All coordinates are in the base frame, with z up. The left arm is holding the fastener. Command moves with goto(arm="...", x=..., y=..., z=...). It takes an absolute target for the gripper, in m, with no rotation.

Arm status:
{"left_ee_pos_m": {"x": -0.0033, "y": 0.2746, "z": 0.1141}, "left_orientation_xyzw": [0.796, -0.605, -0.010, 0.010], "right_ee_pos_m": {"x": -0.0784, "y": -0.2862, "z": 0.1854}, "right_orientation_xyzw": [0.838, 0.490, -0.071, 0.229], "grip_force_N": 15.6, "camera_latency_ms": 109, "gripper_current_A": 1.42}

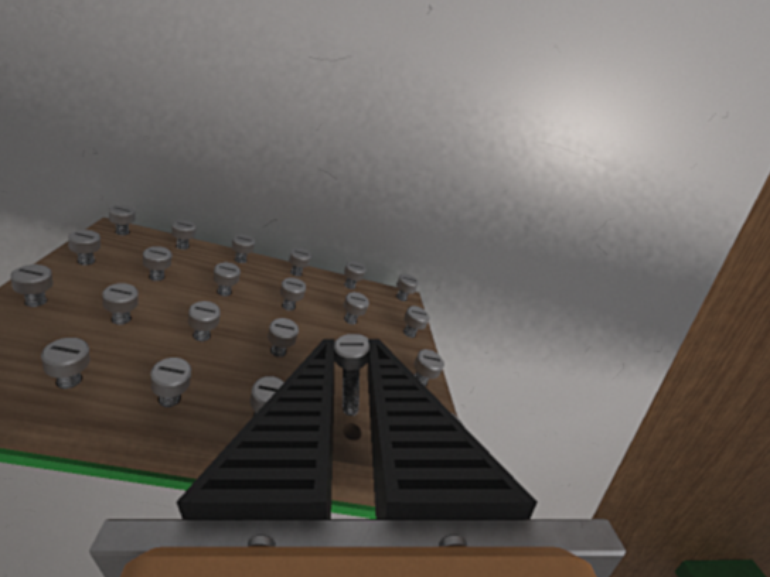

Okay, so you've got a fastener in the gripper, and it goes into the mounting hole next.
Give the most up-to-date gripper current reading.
1.42 A
